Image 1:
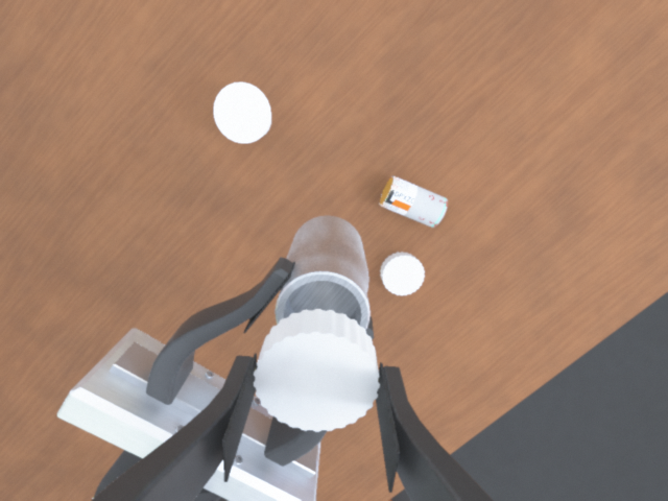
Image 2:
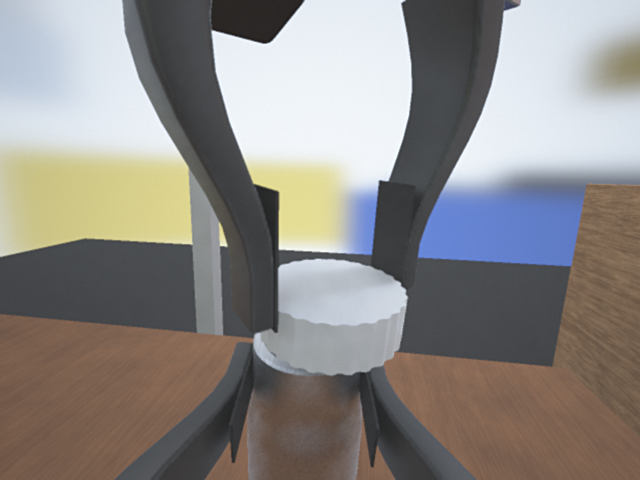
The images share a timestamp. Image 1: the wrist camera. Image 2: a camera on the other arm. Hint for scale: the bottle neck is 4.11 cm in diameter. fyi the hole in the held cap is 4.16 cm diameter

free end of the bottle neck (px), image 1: [322, 315]
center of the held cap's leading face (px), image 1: [318, 357]
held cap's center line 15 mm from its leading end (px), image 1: [316, 384]
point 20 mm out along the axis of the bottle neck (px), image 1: [320, 344]
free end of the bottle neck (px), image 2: [308, 336]
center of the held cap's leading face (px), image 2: [329, 326]
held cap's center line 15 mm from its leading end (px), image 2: [332, 285]
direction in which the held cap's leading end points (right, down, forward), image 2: [-0.06, 0.95, 0.30]
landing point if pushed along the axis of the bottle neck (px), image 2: [327, 355]
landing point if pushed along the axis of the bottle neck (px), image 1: [319, 341]
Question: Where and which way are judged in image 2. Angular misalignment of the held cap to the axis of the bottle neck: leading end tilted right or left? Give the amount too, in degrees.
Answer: left, 1 degree
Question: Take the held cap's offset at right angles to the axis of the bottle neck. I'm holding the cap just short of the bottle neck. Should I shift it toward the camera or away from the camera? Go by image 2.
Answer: I should shift it away from the camera.
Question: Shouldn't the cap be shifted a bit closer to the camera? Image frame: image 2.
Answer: No
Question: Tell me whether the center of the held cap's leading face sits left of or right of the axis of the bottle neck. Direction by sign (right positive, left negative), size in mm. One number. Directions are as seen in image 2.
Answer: +7.2
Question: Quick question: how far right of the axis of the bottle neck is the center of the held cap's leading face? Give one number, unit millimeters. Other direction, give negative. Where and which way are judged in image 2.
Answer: +7.2
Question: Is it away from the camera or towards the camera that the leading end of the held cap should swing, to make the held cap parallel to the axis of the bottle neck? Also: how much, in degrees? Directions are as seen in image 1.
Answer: away, 1 degree
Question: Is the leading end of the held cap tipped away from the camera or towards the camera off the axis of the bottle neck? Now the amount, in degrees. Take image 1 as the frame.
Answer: towards, 1 degree
